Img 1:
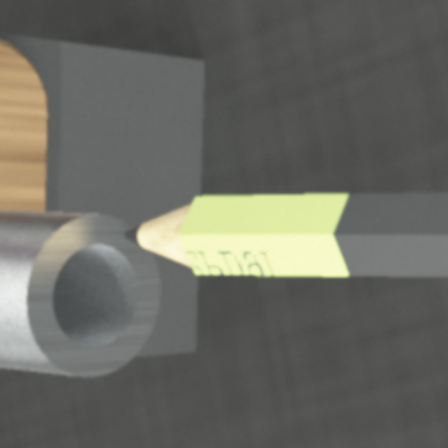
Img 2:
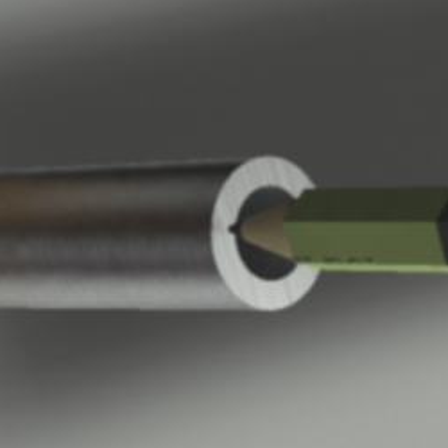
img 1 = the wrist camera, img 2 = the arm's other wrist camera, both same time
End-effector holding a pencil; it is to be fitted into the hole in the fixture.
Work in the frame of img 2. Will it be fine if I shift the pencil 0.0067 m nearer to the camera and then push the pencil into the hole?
No. That move goes the wrong way. Swing the pencil's back end 2 degrees further from the camera, pivoting on its leading end. Move the pencil 0.0067 m further from the camera. Then slide it straight in.
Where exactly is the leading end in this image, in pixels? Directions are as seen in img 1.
[127, 235]
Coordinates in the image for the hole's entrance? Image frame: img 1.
[96, 295]
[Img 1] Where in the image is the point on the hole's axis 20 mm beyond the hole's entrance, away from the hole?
[244, 308]
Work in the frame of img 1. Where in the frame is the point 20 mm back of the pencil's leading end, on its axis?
[275, 235]
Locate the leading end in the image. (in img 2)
[230, 229]
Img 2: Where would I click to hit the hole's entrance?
[271, 233]
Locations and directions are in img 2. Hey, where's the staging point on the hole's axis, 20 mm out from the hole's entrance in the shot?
[420, 230]
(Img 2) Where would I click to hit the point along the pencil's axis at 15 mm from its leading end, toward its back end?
[339, 229]
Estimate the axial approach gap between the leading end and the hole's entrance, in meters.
0.0010 m
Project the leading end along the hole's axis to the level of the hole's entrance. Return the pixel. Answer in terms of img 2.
[222, 229]
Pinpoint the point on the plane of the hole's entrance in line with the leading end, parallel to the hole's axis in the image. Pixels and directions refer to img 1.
[120, 235]
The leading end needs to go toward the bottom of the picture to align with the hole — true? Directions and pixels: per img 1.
Yes
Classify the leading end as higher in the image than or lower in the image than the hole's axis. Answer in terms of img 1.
Higher
